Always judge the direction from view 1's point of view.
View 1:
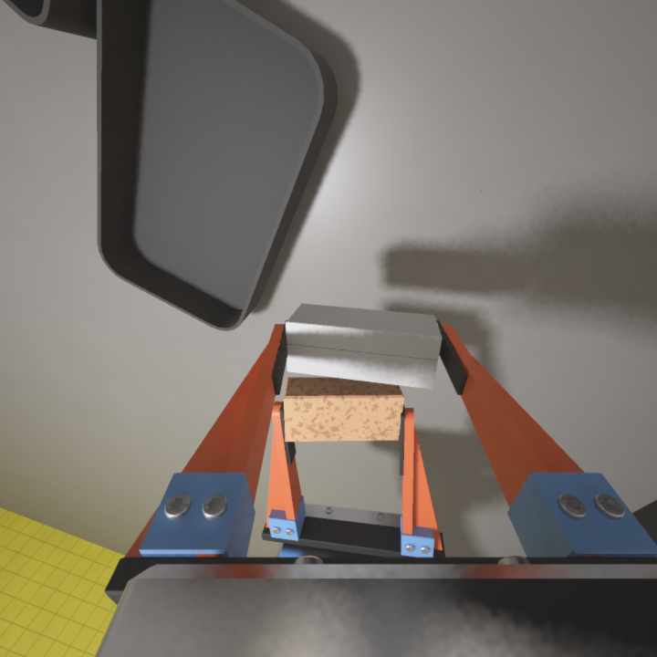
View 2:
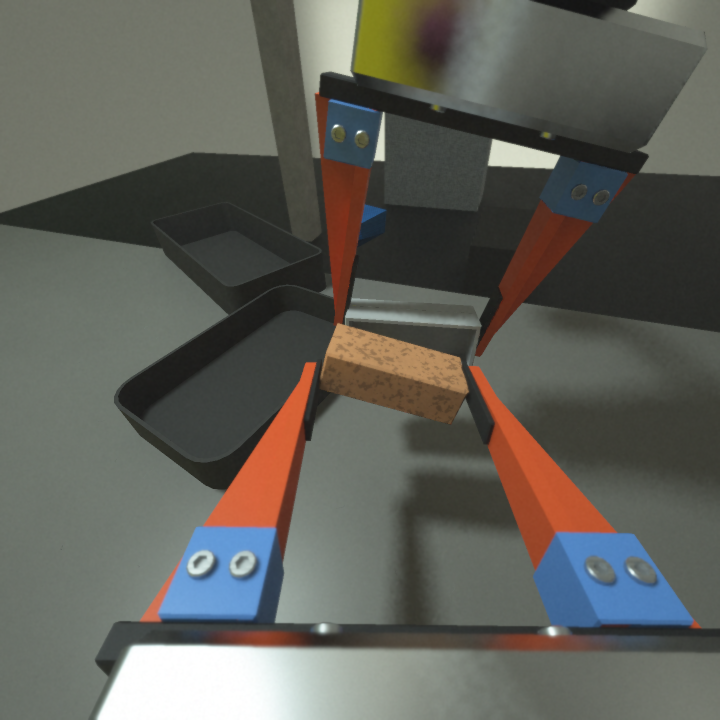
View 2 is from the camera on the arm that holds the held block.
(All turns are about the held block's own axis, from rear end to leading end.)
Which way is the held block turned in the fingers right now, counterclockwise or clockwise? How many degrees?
counterclockwise, 13.2 deg
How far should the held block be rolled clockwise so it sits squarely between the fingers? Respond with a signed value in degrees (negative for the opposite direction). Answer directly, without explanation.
13.2
